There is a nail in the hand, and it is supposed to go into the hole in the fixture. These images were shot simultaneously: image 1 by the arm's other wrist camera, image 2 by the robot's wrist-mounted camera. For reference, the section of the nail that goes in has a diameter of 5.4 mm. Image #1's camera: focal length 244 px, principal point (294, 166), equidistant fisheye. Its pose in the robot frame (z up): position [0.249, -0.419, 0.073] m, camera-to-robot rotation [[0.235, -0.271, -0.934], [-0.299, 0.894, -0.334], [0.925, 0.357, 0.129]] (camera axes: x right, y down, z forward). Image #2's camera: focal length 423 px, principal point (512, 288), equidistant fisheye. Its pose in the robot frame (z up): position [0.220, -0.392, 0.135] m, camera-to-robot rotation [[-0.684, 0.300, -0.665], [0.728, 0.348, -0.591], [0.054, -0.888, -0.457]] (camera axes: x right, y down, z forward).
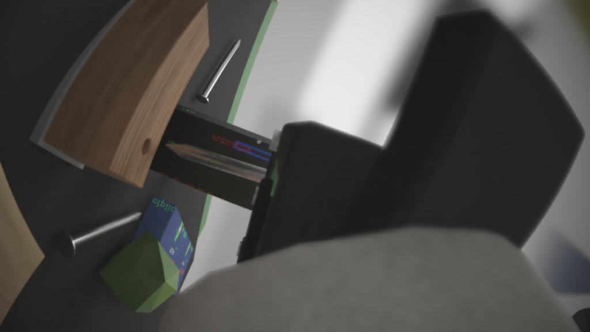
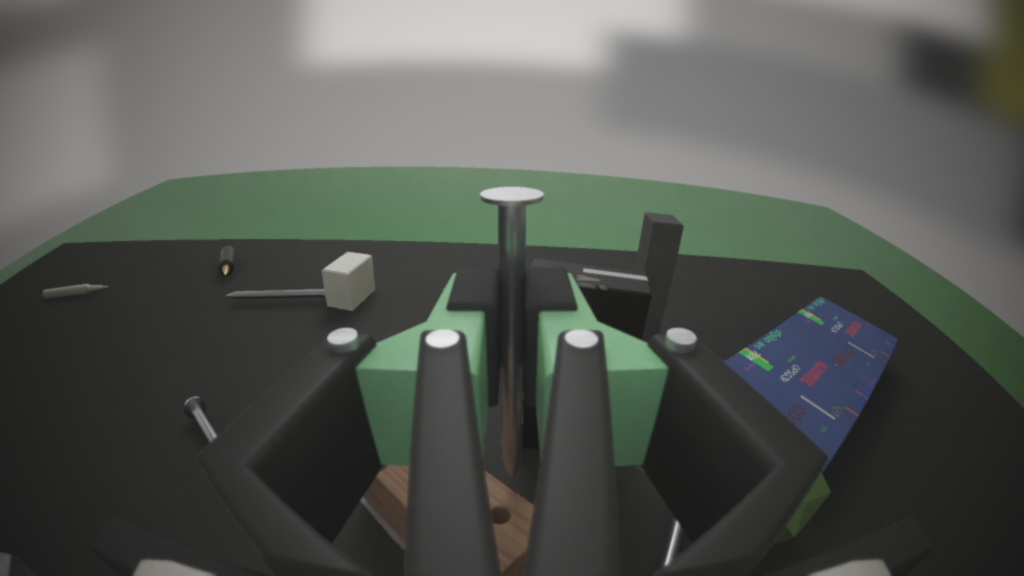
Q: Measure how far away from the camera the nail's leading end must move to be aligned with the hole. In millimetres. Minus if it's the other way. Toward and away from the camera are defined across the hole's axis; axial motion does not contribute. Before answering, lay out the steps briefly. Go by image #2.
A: Image #2: tip at (511, 477), hole at (499, 514)
Image #1: tip at (165, 144), hole at (146, 147)
Let g be the gap along the axis, d the offset away from image #2's camera, and s the offset to the right in image #2
s ≈ 3.5 mm
In image #2 it looks 10.7 mm out along the axis: 0.58 g + 0.82 d - 0.02 s = 10.7
In image #1 it looks 6.8 mm out along the axis: 0.9 g + 0.37 d + 0.23 s = 6.8
Solving: g = 1.8 mm, d = 11.9 mm
Answer: -11.9
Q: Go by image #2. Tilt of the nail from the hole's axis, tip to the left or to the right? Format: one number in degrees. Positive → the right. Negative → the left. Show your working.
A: Tip at (511, 477)
50 mm back along its center line: (511, 327)
If it were straight, that would be at (511, 325)
The difference has a component of 0.4 px to the right
At about 4.66 px/mm, that's 0.4 / 4.66 = 0.1 mm
Its back end leans asin(0.1 / 50) = 0° that way
Answer: 0
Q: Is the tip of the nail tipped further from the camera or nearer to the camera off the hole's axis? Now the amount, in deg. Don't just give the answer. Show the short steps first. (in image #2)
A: If it were straight, the nail would be seen about 40° from end-on
It's seen about 39° from end-on
Its back end leans 40 - 39 = 1° nearer to the camera, so its tip points further from the camera
Answer: Further, 1°
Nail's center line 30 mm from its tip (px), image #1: (239, 168)
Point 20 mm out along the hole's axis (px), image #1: (200, 164)
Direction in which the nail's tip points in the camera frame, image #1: [-0.94, -0.30, -0.14]
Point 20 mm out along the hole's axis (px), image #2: (498, 467)
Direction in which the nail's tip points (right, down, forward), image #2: [0.00, 0.90, 0.43]
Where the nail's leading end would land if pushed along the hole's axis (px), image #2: (512, 481)
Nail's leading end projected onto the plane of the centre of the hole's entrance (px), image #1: (161, 143)
